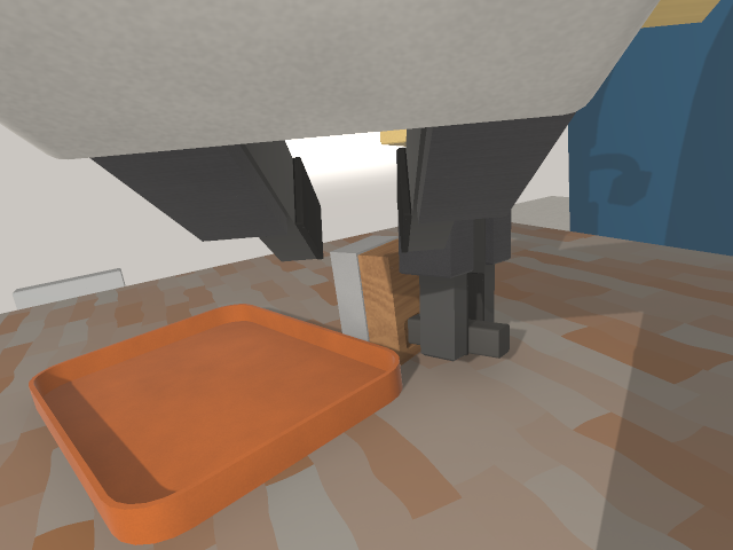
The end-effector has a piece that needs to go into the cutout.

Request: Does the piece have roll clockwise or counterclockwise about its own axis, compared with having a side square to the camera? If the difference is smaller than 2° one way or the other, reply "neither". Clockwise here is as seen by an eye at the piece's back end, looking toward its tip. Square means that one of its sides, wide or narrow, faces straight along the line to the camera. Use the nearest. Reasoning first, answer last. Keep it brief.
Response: Across its tip, its midline runs from [414, 315] to [415, 340]
Square to the camera, that would run from [416, 315] to [413, 341]
So it's rolled about 18° counterclockwise
So: Counterclockwise
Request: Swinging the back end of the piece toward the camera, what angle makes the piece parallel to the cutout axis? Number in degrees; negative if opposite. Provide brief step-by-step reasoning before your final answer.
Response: If it were straight, the piece would be seen about 57° from end-on
It's seen about 60° from end-on
Its back end leans 60 - 57 = 3° away from the camera, so its tip points toward the camera
So: 3
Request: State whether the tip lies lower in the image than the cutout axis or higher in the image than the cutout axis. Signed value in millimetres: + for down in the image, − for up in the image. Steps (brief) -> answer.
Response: Tip at [414, 328], cutout at [414, 330]
Gap along the axis ≈ 0.5 mm
Pushed straight in, it lands at [414, 328]
Its miss has a component of 2.5 px up in the image
Scale that way ≈ 1.75 px/mm
Offset = 2.5 / 1.75 = 1.4 mm
So: -1.4
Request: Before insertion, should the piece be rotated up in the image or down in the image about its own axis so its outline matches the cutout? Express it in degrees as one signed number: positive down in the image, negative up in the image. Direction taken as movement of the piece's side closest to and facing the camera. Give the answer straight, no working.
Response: 8
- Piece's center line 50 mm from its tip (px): [498, 340]
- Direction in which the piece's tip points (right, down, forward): [-0.80, -0.06, 0.59]
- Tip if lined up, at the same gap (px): [414, 330]
